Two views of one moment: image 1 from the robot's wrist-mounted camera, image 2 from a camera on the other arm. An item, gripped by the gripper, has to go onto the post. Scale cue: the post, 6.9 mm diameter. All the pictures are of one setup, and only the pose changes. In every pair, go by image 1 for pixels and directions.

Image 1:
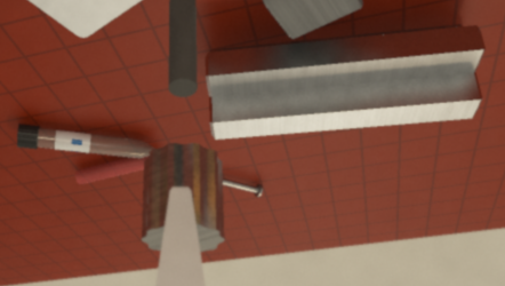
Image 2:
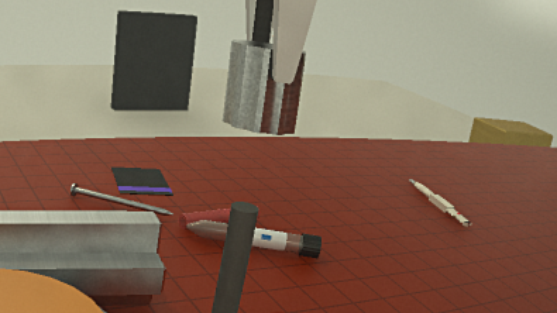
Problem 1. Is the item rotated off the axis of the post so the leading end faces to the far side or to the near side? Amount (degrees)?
Near side, 2°

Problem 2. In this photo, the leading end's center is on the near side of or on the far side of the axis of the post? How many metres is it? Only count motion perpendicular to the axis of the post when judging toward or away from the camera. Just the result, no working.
Near side, 0.0001 m

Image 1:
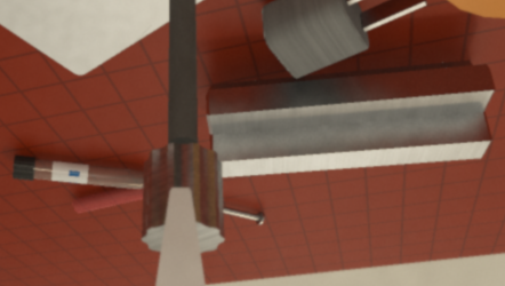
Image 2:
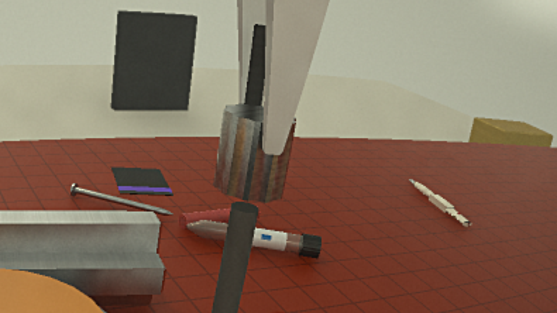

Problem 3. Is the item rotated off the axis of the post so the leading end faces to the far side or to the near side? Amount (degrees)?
0°

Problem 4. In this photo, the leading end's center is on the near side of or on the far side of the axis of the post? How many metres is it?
0.0000 m

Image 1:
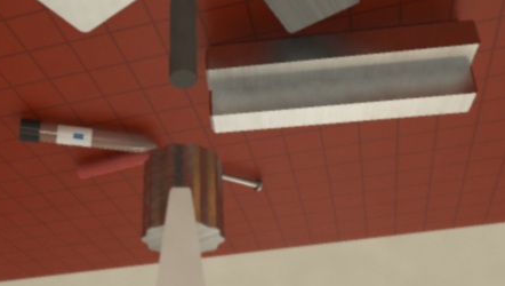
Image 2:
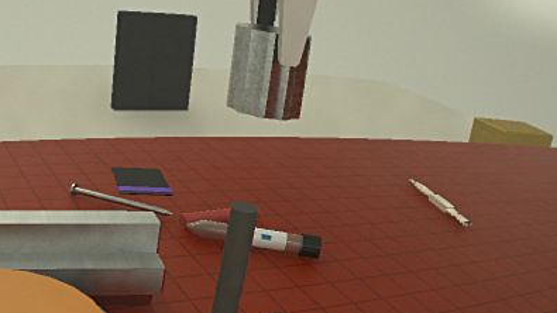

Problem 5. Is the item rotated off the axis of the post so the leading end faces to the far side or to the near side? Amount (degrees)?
0°

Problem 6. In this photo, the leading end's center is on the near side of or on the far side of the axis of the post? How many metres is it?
Near side, 0.0014 m
